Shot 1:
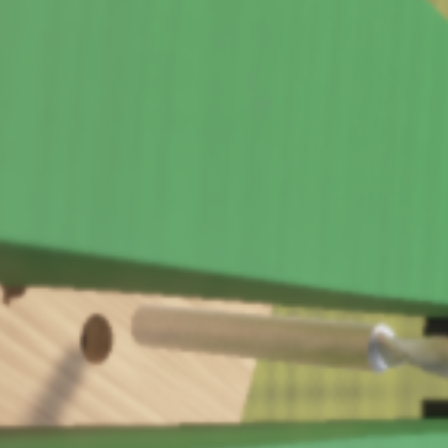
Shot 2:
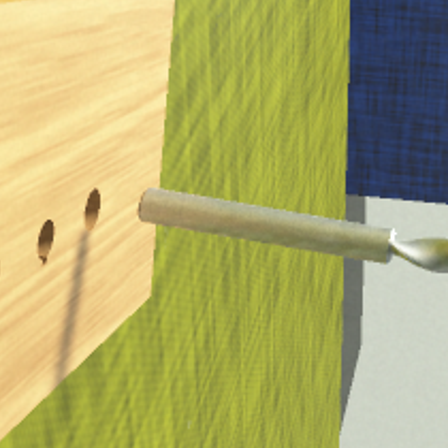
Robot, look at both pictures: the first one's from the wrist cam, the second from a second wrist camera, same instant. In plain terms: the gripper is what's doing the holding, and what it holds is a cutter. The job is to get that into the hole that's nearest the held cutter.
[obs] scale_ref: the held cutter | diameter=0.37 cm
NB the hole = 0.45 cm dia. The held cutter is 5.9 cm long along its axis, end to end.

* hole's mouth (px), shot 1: (96,339)
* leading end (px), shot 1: (141,325)
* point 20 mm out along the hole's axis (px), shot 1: (273,343)
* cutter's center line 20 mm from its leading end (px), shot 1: (320,342)
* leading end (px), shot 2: (143,204)
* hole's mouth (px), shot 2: (92,209)
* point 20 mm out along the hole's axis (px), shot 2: (284,228)
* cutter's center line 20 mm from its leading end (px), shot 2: (332,236)
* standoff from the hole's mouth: 5.3 mm
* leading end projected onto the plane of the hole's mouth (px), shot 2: (91,199)
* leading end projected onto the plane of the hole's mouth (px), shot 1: (98,324)

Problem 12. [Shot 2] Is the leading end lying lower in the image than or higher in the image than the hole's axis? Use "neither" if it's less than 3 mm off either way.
neither

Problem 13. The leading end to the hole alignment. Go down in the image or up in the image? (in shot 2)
down

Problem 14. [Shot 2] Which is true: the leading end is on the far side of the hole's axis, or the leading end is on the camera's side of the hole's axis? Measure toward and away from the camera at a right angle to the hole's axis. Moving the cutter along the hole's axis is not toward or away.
camera's side

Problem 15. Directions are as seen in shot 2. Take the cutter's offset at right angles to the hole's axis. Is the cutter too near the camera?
Yes
